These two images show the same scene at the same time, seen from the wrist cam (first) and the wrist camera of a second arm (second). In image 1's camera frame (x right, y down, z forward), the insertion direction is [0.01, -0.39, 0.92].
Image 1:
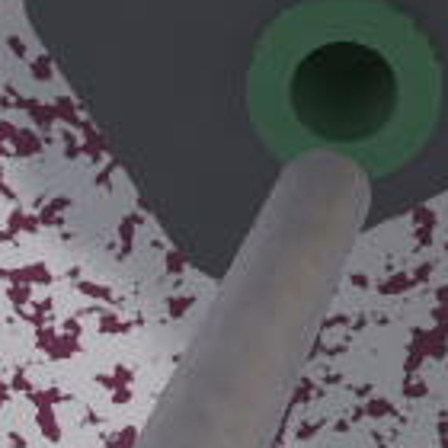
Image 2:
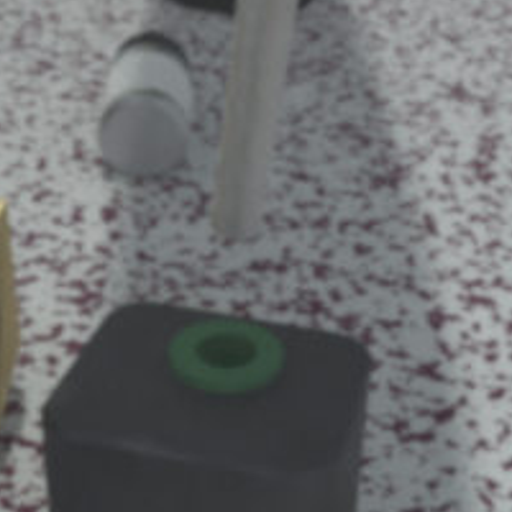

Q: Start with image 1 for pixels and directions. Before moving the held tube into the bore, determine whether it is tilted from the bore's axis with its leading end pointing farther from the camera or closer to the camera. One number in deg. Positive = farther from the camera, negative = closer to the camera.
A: 1.0

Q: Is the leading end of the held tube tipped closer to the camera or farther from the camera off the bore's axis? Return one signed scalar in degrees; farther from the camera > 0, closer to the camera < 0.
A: 1.0
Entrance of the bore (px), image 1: (344, 92)
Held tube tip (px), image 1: (324, 193)
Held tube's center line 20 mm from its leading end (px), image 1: (280, 285)
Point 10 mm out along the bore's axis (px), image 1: (342, 129)
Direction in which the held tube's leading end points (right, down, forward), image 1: [0.16, -0.36, 0.92]
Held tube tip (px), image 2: (235, 225)
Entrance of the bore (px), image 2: (226, 350)
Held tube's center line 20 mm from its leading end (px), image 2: (250, 120)
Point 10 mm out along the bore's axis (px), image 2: (227, 302)
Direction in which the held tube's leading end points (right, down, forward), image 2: [-0.15, 0.77, 0.63]
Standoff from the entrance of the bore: 25.6 mm
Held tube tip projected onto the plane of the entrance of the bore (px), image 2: (232, 353)
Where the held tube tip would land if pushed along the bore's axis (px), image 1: (330, 93)
